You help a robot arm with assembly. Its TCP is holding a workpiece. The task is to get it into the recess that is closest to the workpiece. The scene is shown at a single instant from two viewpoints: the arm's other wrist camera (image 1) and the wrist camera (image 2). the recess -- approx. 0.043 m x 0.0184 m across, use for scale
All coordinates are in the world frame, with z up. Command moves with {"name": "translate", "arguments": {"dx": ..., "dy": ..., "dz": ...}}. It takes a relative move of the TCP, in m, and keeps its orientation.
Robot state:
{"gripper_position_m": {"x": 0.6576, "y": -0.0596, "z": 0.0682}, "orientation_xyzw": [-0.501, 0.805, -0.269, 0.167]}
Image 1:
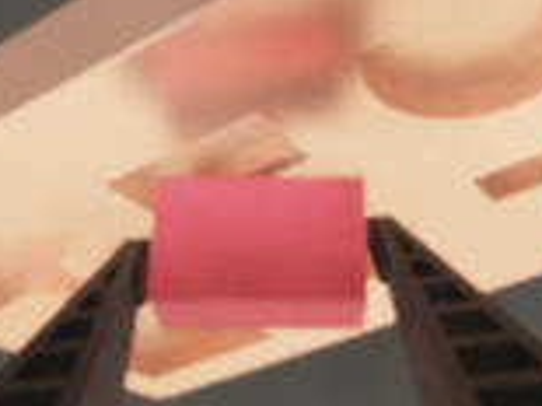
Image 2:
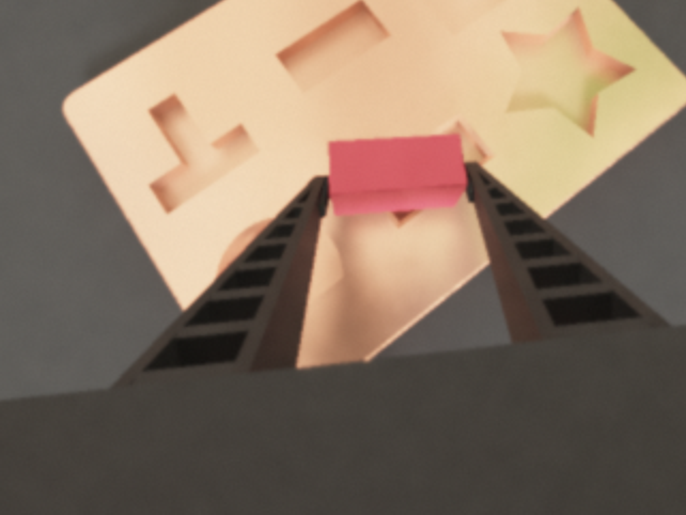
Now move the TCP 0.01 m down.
{"name": "translate", "arguments": {"dx": 0.0000, "dy": 0.0000, "dz": -0.0100}}
